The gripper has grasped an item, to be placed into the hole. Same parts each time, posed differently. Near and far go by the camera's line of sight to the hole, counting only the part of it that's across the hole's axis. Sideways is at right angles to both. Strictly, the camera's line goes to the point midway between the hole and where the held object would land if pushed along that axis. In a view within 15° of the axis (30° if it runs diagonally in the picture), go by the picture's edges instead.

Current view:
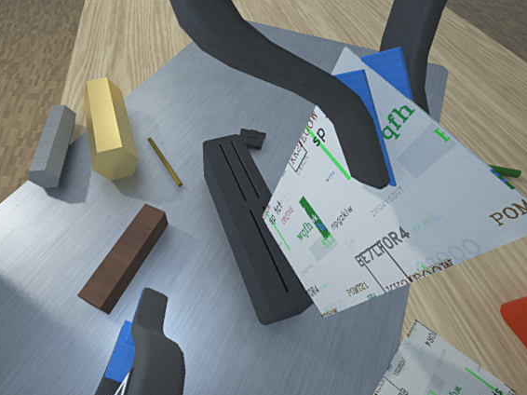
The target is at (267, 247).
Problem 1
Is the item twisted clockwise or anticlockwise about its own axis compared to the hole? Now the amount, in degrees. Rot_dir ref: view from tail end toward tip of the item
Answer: anticlockwise, 7°
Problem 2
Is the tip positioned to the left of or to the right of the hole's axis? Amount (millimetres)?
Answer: right, 13.6 mm
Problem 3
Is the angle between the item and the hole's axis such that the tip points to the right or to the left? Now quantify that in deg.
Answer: left, 5°
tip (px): (290, 262)
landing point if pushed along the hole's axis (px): (280, 278)

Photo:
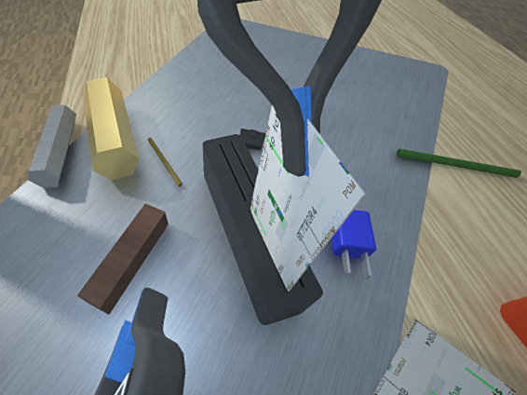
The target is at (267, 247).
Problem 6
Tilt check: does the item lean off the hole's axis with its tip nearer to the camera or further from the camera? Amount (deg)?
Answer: 0°
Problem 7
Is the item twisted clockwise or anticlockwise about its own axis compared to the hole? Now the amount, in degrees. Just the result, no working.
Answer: 0°
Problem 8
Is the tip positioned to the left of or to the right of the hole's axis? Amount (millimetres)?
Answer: 0.0 mm
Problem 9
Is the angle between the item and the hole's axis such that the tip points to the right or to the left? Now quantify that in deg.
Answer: 0°
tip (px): (267, 247)
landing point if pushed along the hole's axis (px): (267, 247)

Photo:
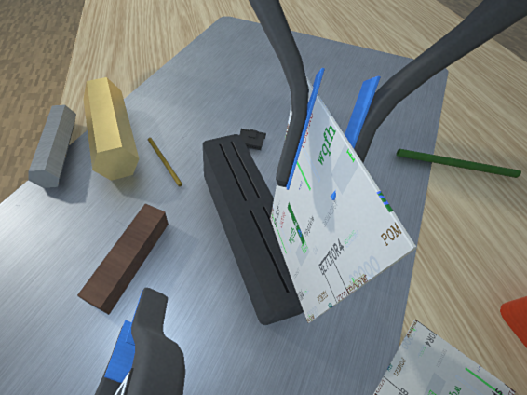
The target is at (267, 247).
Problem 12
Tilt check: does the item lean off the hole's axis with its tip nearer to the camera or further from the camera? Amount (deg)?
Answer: further, 5°
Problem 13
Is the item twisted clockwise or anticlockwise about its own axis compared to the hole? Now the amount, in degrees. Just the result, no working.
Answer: clockwise, 6°
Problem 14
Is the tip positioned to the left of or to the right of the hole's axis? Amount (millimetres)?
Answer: right, 13.4 mm
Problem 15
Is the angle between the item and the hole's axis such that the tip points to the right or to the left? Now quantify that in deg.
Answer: right, 3°
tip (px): (287, 265)
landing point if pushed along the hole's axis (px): (280, 277)

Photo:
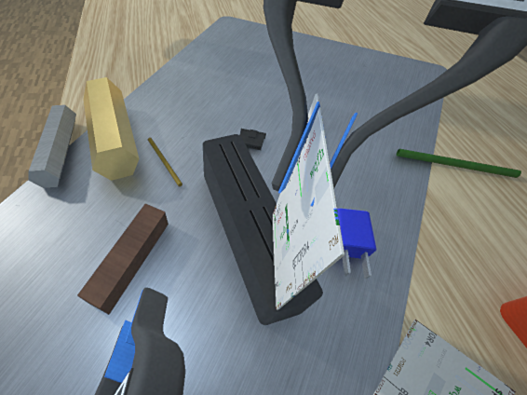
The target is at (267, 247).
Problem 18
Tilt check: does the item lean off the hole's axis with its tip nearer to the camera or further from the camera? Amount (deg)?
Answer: further, 5°
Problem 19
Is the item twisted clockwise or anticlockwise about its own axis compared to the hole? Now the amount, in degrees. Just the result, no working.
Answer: clockwise, 21°
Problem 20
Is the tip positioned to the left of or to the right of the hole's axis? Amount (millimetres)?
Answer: right, 6.2 mm
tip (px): (274, 259)
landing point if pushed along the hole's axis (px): (273, 261)

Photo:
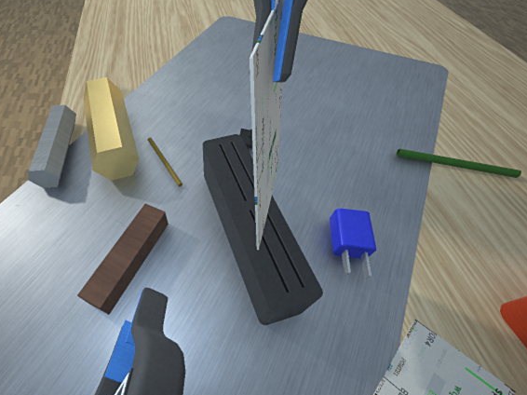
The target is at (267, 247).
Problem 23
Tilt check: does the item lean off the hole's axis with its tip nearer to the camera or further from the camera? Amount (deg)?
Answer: nearer, 2°
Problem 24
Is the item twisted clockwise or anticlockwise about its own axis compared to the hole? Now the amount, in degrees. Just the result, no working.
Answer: clockwise, 34°
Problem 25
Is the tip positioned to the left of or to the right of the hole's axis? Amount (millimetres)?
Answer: left, 7.0 mm
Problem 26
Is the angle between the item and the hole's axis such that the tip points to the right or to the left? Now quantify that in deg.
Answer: right, 10°
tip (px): (268, 206)
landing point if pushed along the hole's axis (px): (261, 229)

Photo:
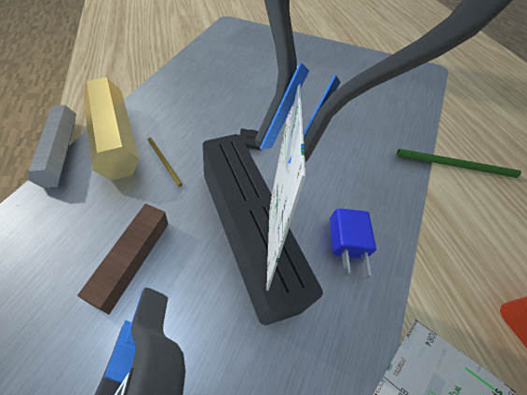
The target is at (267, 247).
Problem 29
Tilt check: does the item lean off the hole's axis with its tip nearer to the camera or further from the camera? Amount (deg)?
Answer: nearer, 1°
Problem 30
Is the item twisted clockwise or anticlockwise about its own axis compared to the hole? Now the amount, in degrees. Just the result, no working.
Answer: clockwise, 26°
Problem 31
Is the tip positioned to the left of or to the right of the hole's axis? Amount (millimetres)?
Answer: right, 0.1 mm
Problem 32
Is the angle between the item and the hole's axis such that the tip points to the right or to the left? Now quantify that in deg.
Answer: right, 4°
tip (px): (269, 244)
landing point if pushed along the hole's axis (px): (267, 247)

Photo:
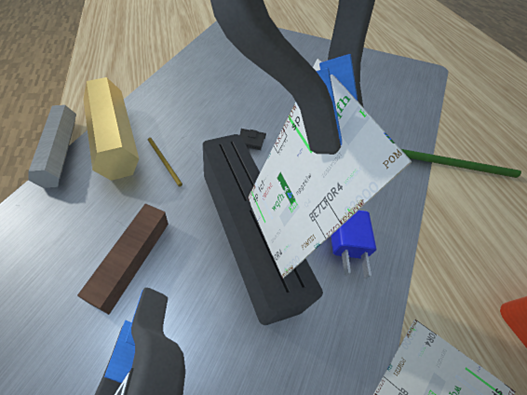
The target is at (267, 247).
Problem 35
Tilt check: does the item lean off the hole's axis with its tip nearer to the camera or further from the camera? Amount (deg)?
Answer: nearer, 7°
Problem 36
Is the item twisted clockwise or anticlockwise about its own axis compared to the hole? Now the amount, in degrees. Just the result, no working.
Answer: clockwise, 1°
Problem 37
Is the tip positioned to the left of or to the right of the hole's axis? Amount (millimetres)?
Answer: left, 4.4 mm
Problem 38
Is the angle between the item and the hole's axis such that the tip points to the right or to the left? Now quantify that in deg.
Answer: left, 10°
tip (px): (264, 234)
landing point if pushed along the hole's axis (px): (263, 237)

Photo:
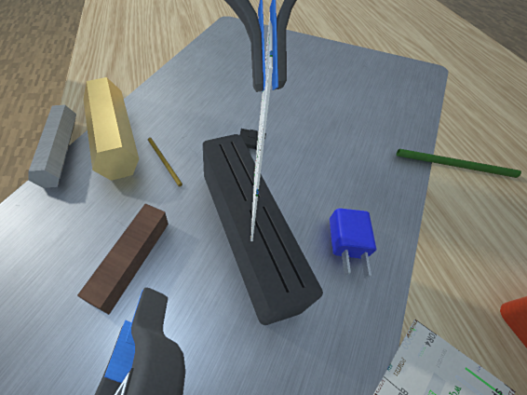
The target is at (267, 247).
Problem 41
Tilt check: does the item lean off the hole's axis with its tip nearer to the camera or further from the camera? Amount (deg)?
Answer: nearer, 6°
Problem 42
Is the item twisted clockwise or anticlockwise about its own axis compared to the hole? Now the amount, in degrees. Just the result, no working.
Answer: clockwise, 25°
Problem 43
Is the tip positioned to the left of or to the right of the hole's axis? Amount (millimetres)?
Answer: left, 14.8 mm
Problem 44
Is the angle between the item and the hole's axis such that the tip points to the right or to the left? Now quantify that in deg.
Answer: right, 5°
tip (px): (253, 203)
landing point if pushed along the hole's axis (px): (251, 215)
